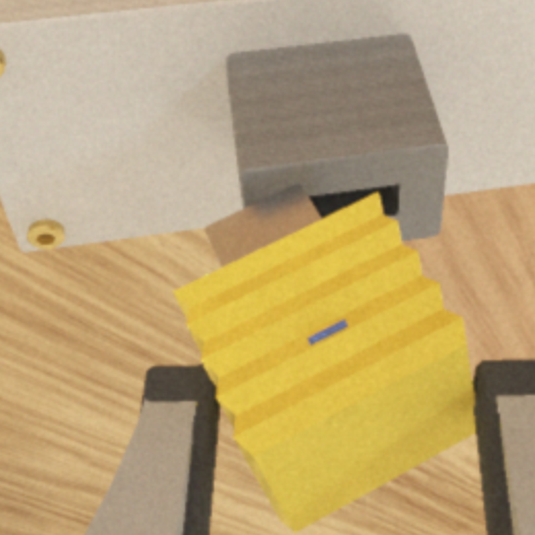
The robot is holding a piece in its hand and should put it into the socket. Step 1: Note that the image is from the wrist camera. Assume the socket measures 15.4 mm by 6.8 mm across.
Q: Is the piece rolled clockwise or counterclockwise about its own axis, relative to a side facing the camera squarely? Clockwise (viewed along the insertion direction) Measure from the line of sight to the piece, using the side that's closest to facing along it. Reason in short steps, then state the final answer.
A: Across its leading end, its midline runs from (210, 238) to (300, 195)
Square to the camera, that would run from (212, 240) to (299, 193)
So it's rolled about 5° clockwise
=> clockwise

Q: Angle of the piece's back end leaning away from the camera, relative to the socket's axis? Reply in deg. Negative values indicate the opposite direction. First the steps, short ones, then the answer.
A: If it were straight, the piece would be seen about 50° from end-on
It's seen about 49° from end-on
Its back end leans 50 - 49 = 1° closer to the camera, so its leading end points farther from the camera
=> -1

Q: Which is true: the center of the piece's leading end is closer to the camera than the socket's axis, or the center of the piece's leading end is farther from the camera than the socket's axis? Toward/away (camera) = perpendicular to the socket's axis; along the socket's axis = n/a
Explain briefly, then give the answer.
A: Leading end at (256, 216), socket at (346, 206)
Gap along the axis ≈ 2.0 mm
Pushed straight in, it lands at (254, 205)
Its miss has a component of 17.3 px closer to the camera
Scale that way ≈ 4.59 px/mm
Offset = 17.3 / 4.59 = 3.8 mm
=> closer

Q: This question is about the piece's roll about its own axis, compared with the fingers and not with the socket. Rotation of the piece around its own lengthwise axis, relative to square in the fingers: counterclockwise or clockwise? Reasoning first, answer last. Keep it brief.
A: Across its leading end, its midline runs from (210, 238) to (300, 195)
Square in the fingers, that would run from (209, 232) to (301, 201)
So it's rolled about 10° counterclockwise
=> counterclockwise

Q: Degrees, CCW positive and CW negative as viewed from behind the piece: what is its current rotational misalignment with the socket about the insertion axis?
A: 9°

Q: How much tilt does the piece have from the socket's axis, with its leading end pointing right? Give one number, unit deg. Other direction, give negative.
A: -16

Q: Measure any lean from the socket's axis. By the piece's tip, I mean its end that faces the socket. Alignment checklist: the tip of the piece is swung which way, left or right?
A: left

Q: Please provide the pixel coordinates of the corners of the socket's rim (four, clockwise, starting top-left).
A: (291, 198), (399, 184), (398, 215), (293, 229)

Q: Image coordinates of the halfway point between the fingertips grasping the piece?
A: (346, 377)

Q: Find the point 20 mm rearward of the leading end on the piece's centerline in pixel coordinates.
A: (314, 325)

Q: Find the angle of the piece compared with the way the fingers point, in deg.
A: 25

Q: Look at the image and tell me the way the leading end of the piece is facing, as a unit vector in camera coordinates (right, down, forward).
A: [-0.44, -0.61, 0.66]

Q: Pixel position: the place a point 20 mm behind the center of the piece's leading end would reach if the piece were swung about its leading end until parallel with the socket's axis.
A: (272, 341)

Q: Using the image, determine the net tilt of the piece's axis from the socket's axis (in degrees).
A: 16
